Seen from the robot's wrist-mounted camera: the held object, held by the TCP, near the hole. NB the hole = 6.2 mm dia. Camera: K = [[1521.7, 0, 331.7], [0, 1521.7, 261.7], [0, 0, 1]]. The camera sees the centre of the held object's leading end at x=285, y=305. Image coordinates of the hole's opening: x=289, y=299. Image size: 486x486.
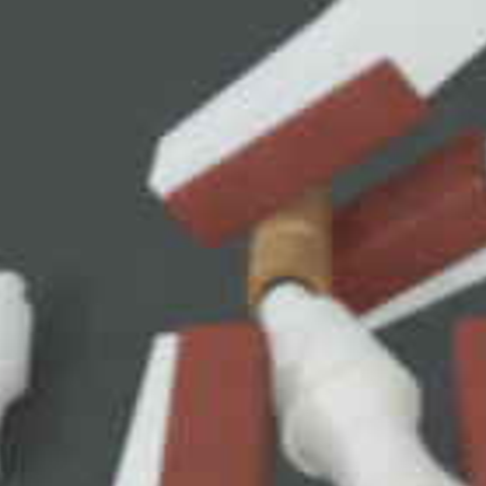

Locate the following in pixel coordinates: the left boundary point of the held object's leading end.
x=261, y=309
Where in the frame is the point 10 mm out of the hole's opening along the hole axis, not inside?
x=287, y=353
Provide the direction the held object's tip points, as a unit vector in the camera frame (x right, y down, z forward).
[-0.34, -0.53, 0.78]
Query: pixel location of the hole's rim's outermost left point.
x=262, y=298
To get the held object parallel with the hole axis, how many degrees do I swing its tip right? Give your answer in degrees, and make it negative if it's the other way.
+20
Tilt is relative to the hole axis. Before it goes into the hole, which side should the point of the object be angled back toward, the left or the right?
It should be angled back toward the right.
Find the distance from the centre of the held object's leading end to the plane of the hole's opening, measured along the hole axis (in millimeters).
6
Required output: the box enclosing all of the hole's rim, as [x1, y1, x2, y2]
[262, 276, 316, 321]
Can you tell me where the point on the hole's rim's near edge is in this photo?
x=290, y=276
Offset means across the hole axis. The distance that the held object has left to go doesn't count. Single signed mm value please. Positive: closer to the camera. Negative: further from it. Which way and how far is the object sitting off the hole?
3
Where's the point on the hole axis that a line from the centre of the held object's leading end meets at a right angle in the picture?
x=288, y=330
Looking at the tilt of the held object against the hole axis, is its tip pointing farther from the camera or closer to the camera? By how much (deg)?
1° farther
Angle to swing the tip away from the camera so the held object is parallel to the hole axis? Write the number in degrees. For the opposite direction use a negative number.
-1
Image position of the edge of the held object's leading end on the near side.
x=286, y=284
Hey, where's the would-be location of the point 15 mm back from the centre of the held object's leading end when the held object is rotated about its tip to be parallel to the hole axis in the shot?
x=282, y=393
